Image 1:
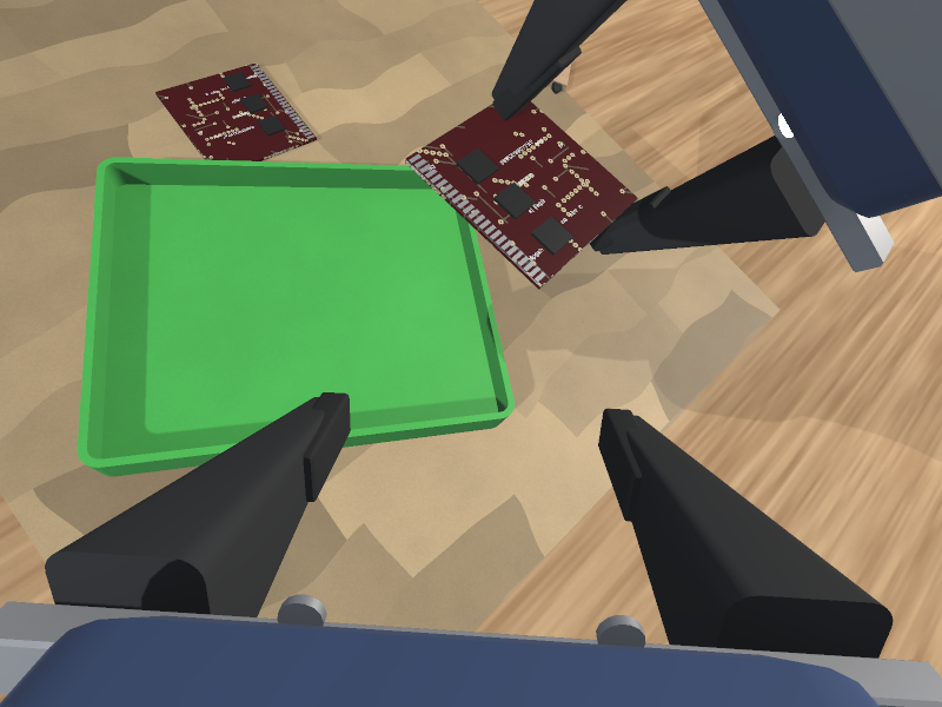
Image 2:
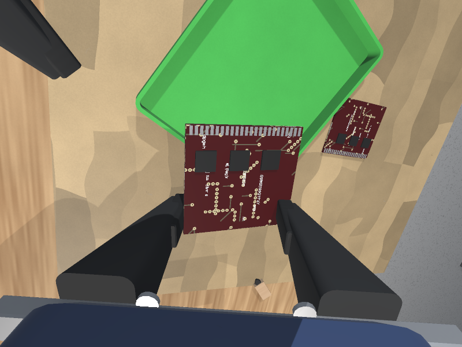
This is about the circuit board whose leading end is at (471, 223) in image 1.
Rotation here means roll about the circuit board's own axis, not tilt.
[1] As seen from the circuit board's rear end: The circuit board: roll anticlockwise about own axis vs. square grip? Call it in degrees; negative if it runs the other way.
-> -19.6

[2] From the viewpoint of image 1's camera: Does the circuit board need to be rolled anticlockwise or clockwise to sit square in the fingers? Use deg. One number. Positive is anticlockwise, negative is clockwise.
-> -19.6

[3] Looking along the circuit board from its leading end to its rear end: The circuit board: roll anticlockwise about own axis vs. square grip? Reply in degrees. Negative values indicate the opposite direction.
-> 19.6
